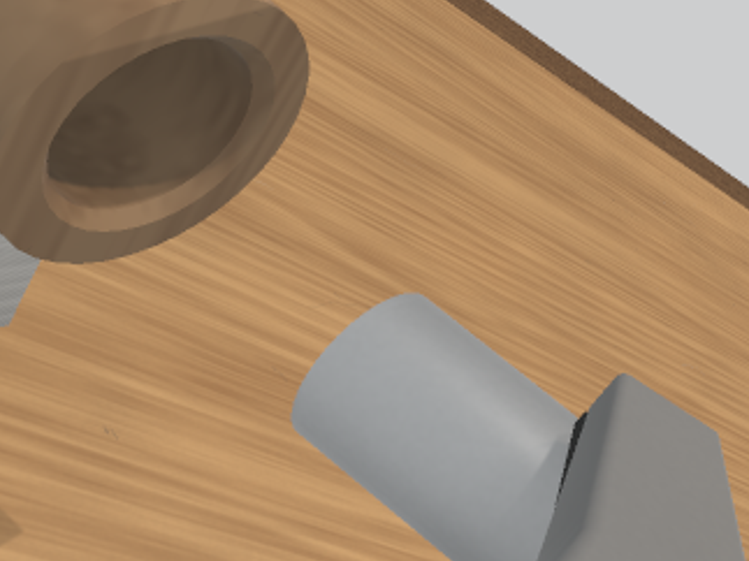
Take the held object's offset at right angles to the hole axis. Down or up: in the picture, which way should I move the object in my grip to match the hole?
up
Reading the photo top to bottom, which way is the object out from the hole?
Toward the bottom
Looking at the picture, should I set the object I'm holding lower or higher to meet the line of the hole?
higher
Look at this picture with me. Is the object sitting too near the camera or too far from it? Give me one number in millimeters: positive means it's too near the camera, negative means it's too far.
-6 mm
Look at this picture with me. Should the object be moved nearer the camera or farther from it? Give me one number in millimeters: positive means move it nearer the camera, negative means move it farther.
+6 mm
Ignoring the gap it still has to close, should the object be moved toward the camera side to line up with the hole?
Yes
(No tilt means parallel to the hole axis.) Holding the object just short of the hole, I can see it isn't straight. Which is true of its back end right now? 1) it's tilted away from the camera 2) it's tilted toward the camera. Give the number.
2
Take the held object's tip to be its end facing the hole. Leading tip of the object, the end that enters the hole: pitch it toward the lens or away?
Toward the lens
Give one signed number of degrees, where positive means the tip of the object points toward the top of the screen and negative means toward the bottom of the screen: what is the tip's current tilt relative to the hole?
-4
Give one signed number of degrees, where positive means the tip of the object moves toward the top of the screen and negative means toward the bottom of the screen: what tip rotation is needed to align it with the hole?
4
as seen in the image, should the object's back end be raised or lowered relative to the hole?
it should be lowered.
